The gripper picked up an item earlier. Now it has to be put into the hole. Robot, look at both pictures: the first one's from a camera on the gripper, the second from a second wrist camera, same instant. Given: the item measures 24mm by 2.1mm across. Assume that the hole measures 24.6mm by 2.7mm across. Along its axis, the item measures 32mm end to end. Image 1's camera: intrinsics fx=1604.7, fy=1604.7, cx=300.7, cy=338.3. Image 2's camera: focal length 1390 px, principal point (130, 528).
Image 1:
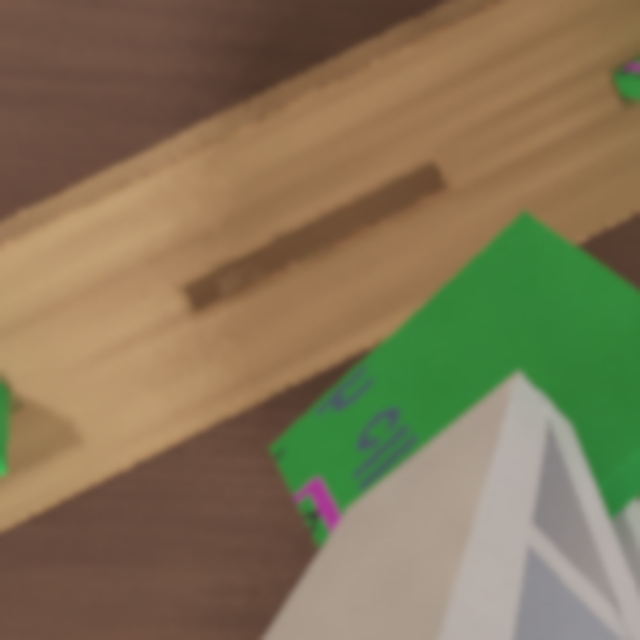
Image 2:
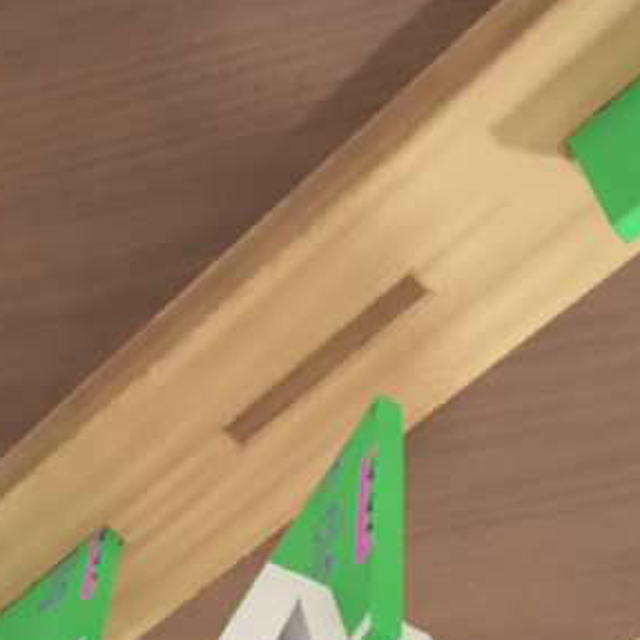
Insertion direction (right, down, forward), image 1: [-0.17, -0.23, 0.96]
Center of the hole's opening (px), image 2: (321, 366)
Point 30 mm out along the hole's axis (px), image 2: (328, 536)
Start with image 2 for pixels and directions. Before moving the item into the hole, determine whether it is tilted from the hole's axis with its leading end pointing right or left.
Right
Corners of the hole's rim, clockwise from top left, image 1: (182, 287), (437, 161), (449, 189), (196, 315)
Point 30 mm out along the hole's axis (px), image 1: (393, 311)
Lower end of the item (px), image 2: (310, 517)
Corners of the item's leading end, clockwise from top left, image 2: (377, 391), (402, 404), (250, 630), (228, 619)
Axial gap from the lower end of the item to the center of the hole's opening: 30 mm
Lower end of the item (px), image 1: (404, 338)
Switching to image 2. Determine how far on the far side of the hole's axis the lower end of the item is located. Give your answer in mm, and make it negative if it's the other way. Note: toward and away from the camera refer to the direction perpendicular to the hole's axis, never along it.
-2
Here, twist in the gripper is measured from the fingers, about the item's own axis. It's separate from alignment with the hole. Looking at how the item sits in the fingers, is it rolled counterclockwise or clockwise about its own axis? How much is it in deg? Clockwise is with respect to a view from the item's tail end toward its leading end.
Clockwise, 0.1°
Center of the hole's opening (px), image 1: (317, 238)
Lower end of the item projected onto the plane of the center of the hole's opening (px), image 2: (306, 351)
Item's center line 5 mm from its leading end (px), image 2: (306, 548)
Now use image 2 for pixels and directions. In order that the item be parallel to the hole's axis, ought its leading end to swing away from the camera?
No
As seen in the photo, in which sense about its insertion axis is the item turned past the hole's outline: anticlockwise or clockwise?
anticlockwise
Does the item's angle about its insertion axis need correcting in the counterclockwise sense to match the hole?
No.
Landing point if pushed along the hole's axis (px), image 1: (326, 260)
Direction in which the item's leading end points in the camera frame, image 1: [-0.21, -0.31, 0.93]
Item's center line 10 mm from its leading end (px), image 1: (446, 388)
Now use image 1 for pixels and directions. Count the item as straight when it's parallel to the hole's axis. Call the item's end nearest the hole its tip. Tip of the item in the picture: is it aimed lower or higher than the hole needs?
higher
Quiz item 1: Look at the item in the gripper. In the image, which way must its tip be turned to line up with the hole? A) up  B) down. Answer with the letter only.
B
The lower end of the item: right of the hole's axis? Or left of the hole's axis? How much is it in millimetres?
Right, 1 mm
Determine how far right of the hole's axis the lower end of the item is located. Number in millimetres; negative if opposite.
1
